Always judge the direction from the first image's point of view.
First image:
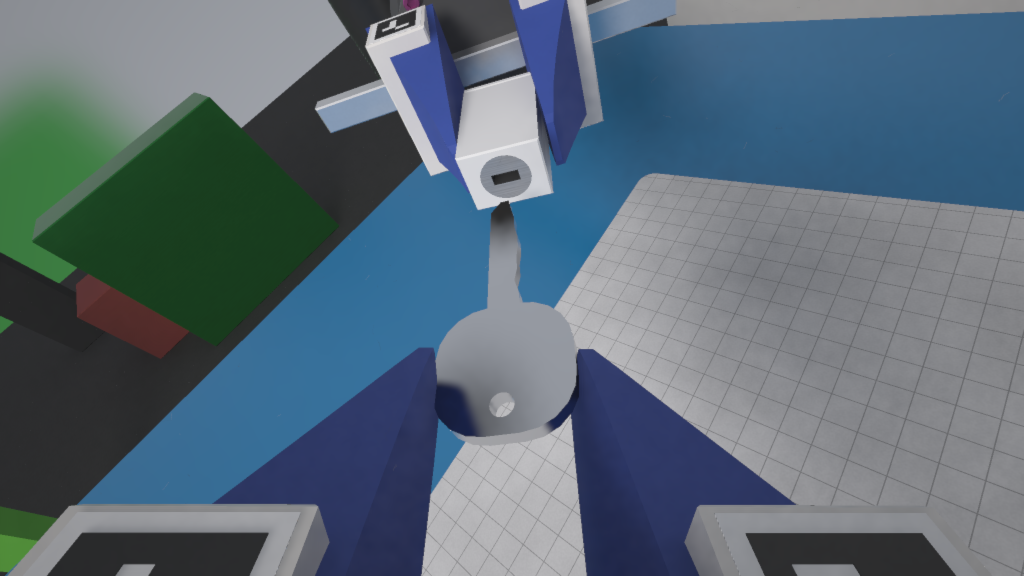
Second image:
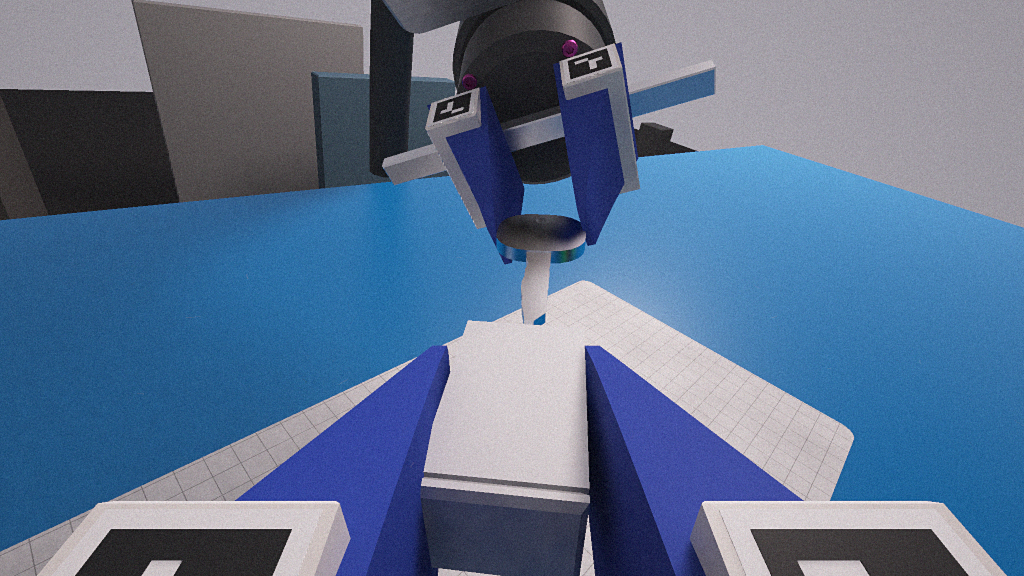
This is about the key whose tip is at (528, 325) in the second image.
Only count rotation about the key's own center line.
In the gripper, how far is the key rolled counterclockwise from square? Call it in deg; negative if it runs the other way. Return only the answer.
17

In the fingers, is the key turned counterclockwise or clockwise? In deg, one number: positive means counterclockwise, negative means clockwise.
17

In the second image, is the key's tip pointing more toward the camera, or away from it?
Toward

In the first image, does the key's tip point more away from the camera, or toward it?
Away
